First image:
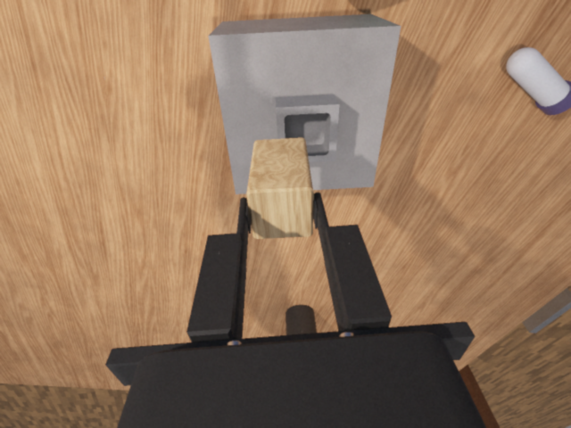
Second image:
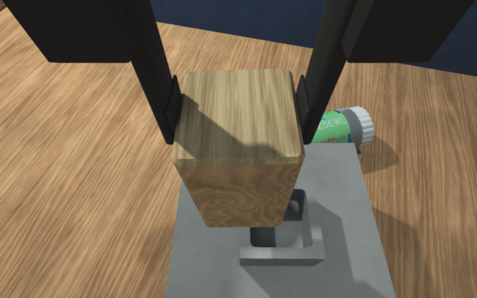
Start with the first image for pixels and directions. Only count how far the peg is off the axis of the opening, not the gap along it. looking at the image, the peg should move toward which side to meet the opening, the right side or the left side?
the right side
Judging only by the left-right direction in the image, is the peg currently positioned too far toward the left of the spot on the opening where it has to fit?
Yes
